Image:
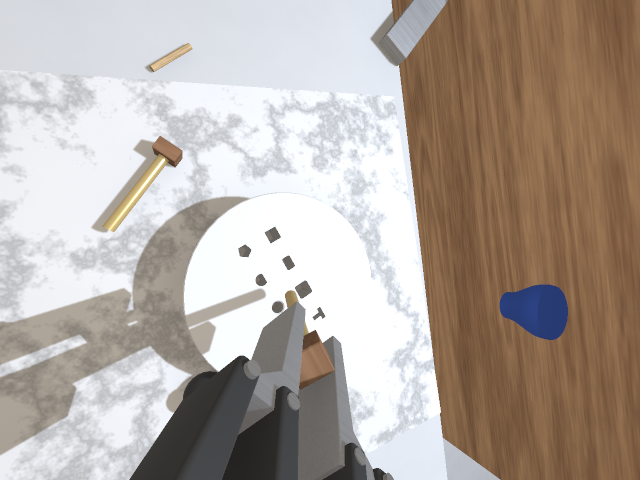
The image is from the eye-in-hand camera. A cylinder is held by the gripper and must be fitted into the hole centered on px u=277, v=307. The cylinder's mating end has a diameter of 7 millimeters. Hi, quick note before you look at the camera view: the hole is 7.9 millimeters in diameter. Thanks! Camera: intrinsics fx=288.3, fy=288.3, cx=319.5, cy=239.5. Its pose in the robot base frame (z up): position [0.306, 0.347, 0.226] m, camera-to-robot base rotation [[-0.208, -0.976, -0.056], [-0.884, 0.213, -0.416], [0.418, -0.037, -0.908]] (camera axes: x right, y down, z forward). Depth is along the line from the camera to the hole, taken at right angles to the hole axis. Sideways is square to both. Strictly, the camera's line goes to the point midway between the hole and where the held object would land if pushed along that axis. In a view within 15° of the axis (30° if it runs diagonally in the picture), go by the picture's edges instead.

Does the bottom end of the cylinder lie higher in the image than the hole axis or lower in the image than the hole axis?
Higher

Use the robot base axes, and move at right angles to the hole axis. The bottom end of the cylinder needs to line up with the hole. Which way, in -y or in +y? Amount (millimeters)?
5 mm +y

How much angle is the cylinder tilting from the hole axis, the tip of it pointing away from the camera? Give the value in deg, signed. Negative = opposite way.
3

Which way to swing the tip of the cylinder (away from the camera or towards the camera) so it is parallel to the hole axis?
Towards

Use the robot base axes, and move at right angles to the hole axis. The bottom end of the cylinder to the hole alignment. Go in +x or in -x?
-x

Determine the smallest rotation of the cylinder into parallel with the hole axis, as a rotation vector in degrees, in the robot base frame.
[15, 13, 0]

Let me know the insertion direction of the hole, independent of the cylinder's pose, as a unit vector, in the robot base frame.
[0.00, 0.00, -1.00]
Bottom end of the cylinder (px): (290, 295)
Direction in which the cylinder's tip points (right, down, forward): [-0.21, -0.23, 0.95]
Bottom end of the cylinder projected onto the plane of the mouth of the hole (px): (281, 291)
